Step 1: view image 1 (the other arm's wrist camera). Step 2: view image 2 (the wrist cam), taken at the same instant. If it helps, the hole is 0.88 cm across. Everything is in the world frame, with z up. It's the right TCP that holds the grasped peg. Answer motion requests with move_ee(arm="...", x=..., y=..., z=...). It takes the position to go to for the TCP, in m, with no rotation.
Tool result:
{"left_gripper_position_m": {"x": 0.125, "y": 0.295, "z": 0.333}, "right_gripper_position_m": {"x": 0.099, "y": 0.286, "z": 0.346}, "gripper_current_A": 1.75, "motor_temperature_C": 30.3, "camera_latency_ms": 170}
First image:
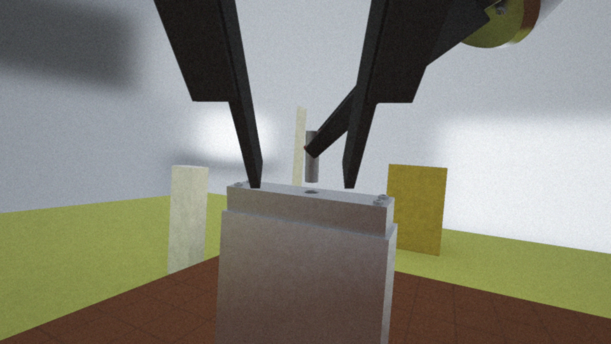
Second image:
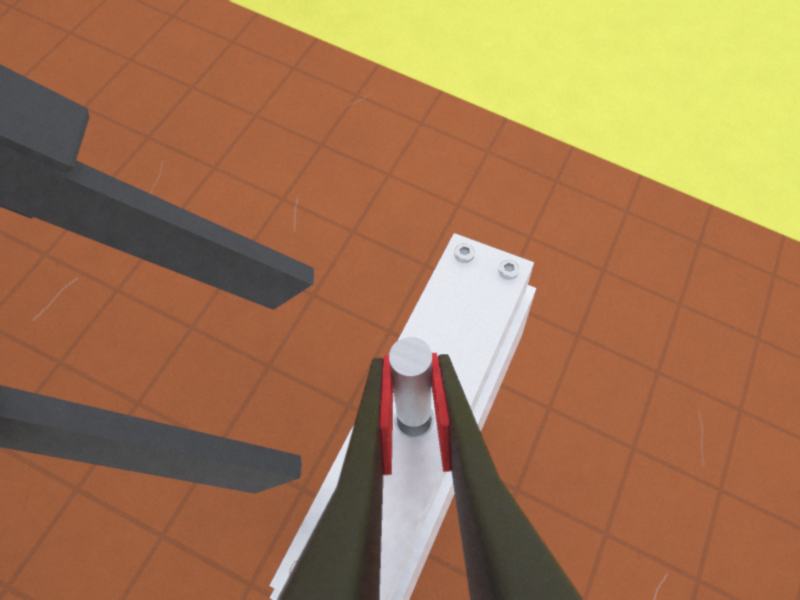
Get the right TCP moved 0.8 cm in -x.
move_ee(arm="right", x=0.091, y=0.286, z=0.346)
